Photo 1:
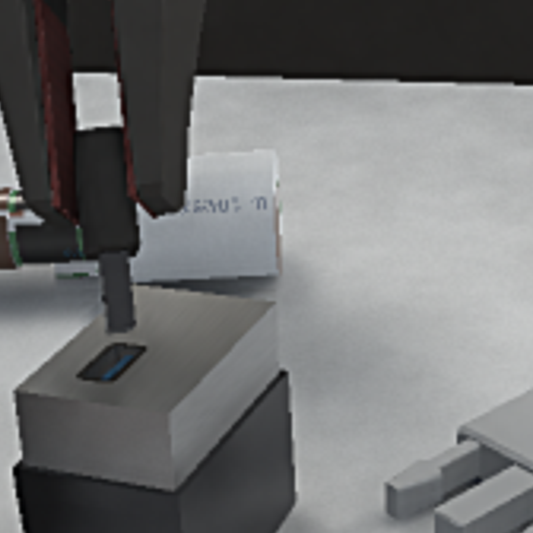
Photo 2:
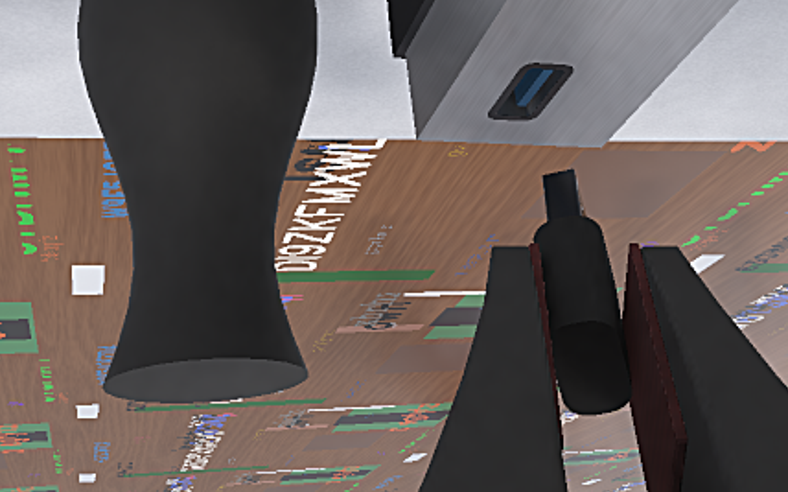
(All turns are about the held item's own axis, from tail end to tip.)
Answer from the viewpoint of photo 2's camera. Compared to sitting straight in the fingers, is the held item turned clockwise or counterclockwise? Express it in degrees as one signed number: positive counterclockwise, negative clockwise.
15
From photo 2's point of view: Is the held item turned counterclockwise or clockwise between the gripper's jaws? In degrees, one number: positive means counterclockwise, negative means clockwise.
15
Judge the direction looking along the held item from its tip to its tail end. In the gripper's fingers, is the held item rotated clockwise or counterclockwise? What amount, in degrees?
clockwise, 15 deg
